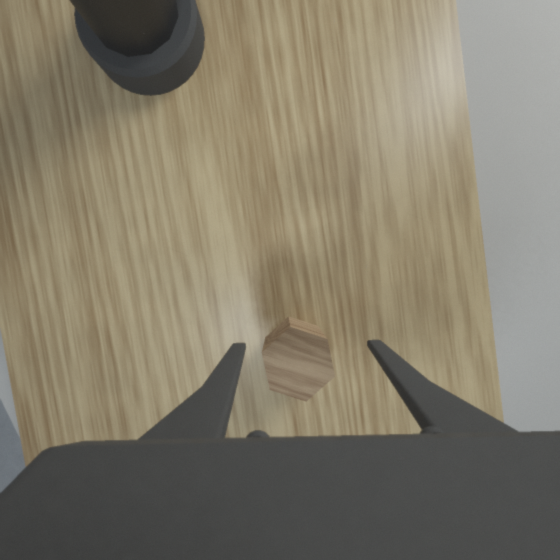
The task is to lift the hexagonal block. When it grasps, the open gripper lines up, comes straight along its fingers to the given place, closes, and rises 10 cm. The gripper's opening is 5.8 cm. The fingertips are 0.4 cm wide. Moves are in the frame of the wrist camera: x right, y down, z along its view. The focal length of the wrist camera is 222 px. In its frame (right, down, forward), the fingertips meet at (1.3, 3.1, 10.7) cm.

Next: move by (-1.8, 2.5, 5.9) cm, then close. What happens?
A finger hits the hexagonal block on the way in.

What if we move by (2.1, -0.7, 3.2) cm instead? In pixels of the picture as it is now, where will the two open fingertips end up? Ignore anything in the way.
(287, 318) and (379, 316)

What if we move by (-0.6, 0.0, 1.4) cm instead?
(238, 337) and (344, 335)

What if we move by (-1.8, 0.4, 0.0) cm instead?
(208, 354) and (329, 351)
